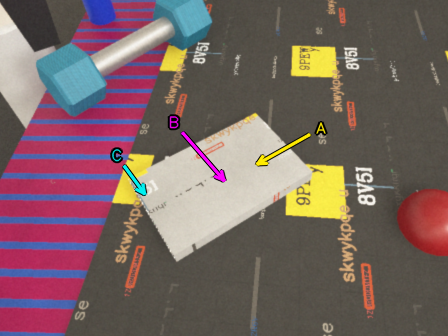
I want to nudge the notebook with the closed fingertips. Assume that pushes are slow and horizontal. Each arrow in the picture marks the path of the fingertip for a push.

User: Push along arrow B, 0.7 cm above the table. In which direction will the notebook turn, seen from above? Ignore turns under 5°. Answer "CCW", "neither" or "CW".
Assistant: neither
